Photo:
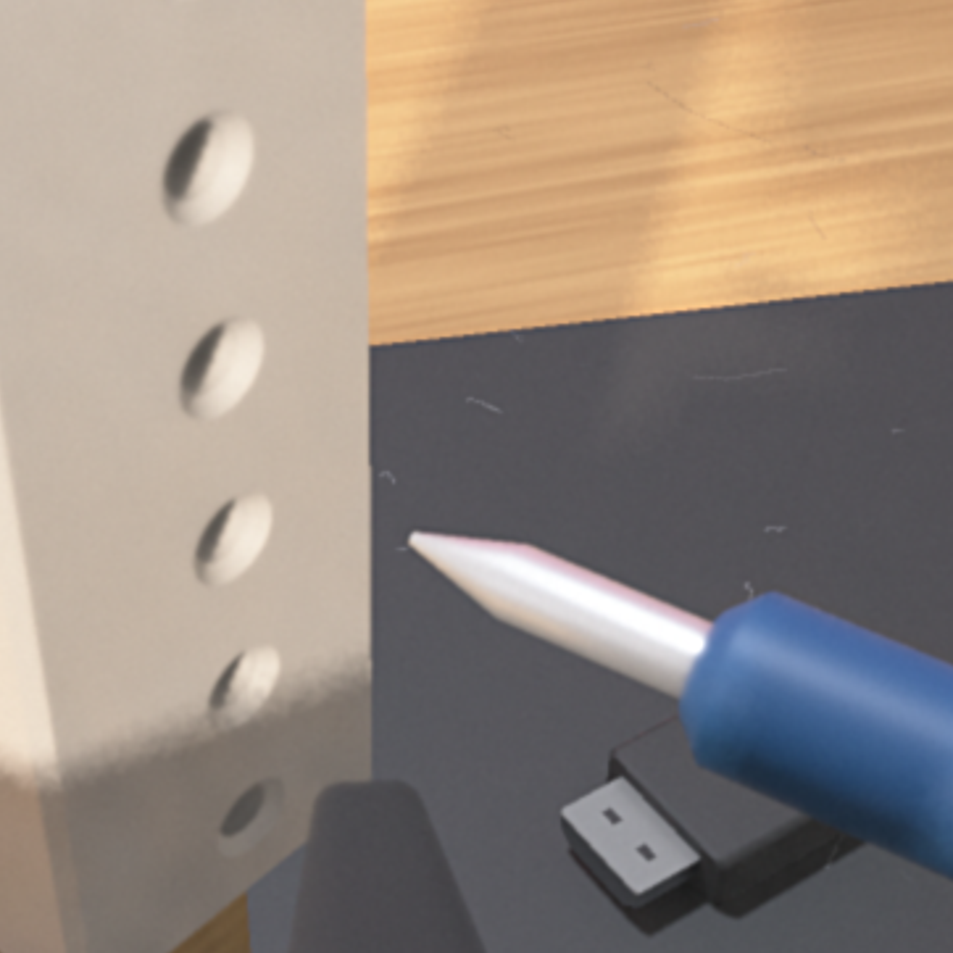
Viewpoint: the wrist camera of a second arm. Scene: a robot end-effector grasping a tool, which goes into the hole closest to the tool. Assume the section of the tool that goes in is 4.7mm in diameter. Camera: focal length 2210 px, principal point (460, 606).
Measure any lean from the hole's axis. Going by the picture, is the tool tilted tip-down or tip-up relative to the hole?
tip-down
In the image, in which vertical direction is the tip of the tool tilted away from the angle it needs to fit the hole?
Down
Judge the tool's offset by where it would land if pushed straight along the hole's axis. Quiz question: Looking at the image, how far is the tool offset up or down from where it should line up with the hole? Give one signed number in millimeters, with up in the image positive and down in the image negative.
-2.4 mm
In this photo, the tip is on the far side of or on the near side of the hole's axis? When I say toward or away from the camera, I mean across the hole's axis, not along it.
Far side
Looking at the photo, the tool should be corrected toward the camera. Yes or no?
Yes
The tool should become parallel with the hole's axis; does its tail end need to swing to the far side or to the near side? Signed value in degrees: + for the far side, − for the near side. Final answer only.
-7
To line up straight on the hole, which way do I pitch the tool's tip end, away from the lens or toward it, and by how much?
Away from the lens, 7°
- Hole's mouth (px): (221, 368)
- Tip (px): (412, 538)
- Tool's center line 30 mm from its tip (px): (863, 733)
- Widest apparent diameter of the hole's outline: 80 px
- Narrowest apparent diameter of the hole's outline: 47 px
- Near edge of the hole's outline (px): (201, 355)
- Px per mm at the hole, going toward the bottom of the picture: 15.7
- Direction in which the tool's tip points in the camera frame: [-0.86, -0.38, 0.34]
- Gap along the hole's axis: 16.6 mm
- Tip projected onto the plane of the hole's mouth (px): (224, 415)
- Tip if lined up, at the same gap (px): (413, 491)
